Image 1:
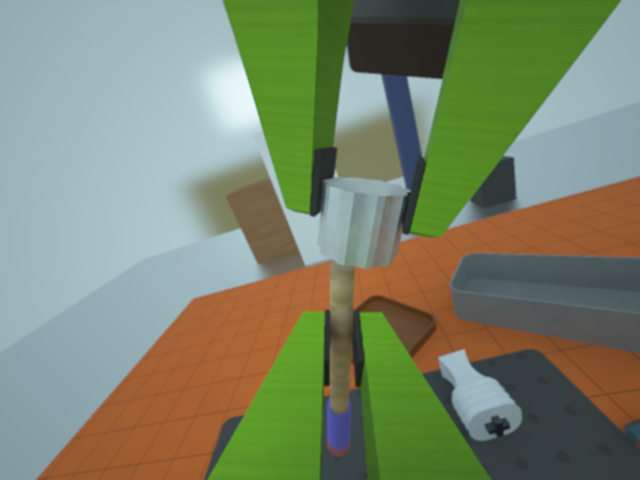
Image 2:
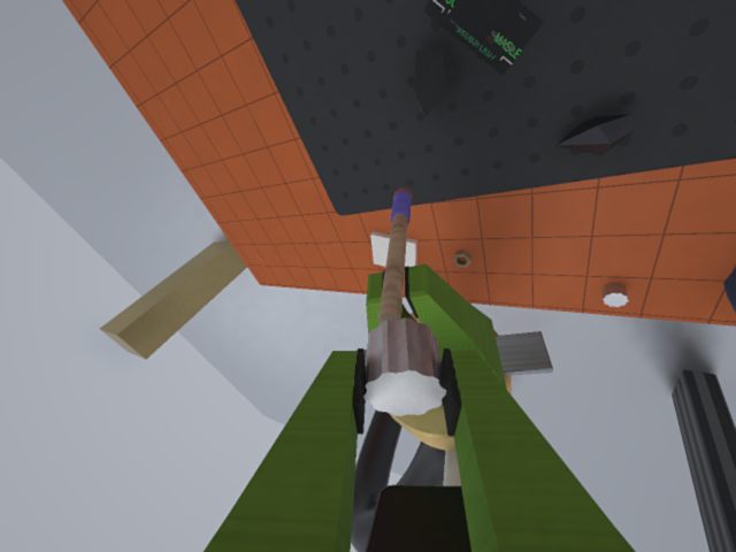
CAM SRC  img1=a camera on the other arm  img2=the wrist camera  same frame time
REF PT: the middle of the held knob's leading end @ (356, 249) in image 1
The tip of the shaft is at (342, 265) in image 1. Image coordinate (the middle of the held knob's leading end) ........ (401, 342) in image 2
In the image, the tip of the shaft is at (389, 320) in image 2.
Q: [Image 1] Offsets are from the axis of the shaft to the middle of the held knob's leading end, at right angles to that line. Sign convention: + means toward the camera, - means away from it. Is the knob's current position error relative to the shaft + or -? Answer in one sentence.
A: The error is +.
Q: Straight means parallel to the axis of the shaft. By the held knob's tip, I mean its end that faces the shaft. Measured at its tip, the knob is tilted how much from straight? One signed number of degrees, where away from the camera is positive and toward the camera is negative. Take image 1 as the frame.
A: -2°
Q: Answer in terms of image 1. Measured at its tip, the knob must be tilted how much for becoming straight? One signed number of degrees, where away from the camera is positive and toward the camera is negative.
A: +2°
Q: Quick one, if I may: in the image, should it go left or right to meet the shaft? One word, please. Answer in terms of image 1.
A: left
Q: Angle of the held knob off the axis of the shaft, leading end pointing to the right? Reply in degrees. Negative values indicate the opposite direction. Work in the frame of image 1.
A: -6
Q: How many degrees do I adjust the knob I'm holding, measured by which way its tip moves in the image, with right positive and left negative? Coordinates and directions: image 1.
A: 6°
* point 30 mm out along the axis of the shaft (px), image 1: (344, 167)
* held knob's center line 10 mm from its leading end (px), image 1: (361, 216)
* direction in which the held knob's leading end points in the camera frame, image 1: [-0.09, 0.92, 0.39]
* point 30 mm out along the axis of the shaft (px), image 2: (380, 406)
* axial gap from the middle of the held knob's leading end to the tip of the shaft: 7.3 mm
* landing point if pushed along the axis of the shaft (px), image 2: (402, 325)
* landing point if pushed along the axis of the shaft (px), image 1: (355, 270)
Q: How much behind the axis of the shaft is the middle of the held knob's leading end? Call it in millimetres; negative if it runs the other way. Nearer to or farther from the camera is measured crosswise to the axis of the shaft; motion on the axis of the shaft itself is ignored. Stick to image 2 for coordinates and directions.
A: 1.8
